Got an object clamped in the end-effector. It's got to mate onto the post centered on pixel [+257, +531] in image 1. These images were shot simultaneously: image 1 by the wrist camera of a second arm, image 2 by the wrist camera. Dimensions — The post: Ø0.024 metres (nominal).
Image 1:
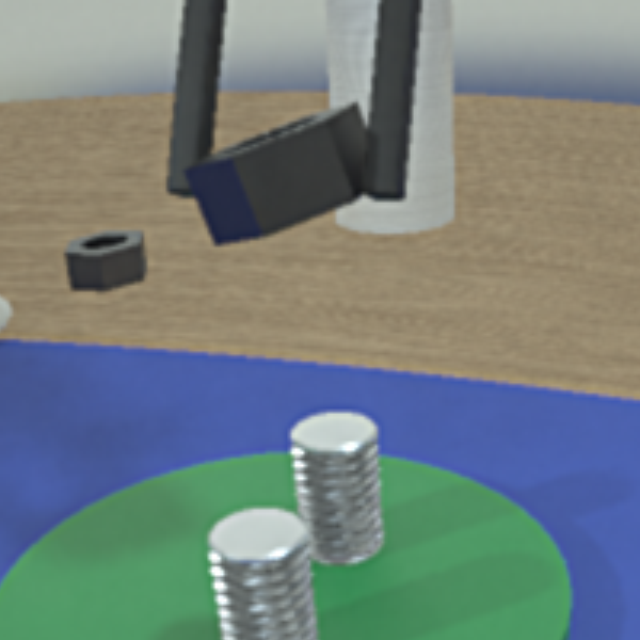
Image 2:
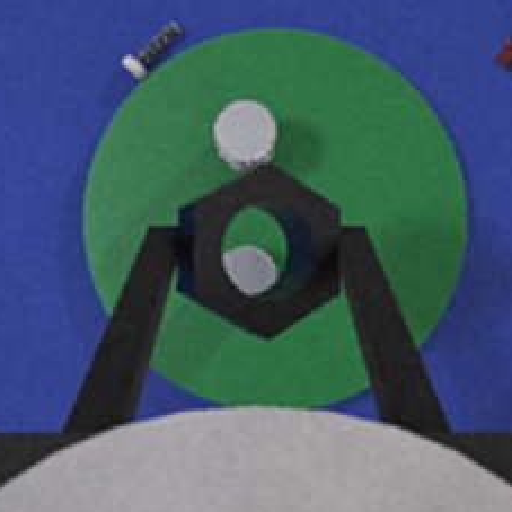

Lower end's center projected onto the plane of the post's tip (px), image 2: [248, 251]
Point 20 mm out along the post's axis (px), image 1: [248, 455]
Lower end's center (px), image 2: [245, 250]
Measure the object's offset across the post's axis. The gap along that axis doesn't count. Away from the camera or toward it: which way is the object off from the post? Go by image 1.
away
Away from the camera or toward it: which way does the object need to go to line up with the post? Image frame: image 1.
toward
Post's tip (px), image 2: [245, 129]
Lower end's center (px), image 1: [300, 211]
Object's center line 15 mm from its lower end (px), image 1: [278, 155]
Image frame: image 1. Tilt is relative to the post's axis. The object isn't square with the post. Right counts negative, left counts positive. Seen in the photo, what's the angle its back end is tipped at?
17°
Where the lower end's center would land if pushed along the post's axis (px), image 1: [317, 445]
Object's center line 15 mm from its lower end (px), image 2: [262, 250]
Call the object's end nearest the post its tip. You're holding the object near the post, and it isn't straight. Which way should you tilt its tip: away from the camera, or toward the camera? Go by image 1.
away
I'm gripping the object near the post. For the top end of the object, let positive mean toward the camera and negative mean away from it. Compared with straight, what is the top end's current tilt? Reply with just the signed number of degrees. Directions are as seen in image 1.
-8
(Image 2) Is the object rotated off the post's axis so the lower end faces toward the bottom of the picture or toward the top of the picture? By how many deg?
0 deg
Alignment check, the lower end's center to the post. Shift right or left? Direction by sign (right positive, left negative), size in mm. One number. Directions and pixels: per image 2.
-1.3
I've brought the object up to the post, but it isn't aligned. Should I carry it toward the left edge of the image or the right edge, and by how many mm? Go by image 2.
The left edge, 1.3 mm
